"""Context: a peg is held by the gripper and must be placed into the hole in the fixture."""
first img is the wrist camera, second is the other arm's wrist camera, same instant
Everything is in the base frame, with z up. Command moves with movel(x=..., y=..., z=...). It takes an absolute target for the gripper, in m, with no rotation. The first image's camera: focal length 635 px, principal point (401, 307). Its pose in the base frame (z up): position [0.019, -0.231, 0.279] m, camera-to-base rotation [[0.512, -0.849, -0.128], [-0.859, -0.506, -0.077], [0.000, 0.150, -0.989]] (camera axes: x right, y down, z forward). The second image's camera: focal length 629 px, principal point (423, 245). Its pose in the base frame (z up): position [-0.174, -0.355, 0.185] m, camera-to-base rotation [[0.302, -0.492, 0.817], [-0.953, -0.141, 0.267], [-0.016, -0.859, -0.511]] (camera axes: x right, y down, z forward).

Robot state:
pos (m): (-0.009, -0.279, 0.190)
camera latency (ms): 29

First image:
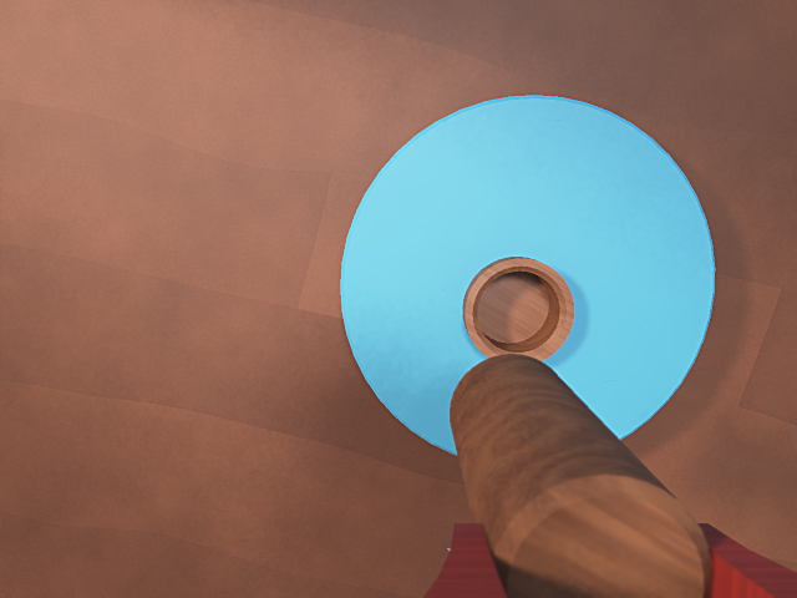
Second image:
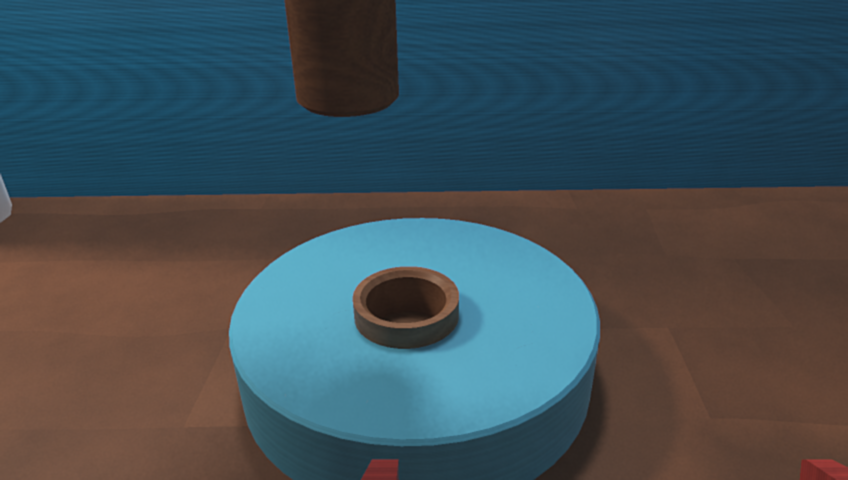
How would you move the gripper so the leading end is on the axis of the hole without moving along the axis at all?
movel(x=0.010, y=-0.288, z=0.190)

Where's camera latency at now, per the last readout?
29 ms
